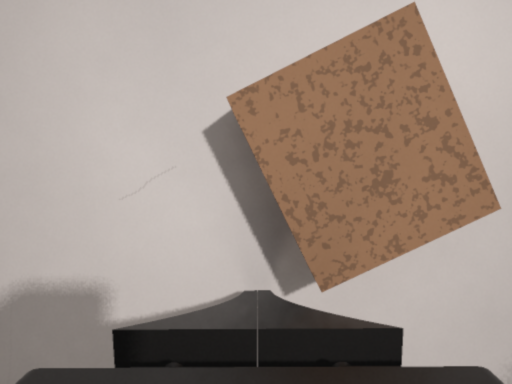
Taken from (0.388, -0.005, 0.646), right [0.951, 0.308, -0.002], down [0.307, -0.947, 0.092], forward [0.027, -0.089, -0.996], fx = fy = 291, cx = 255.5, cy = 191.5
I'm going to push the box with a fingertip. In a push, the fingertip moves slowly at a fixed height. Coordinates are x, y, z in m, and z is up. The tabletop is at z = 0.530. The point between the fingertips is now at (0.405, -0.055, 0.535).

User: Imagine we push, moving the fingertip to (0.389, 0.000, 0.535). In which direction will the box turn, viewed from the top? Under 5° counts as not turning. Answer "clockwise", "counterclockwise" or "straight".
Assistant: clockwise

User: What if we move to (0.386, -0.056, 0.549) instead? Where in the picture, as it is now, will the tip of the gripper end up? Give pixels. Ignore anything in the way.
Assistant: (204, 304)

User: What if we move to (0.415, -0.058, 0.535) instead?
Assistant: (280, 313)
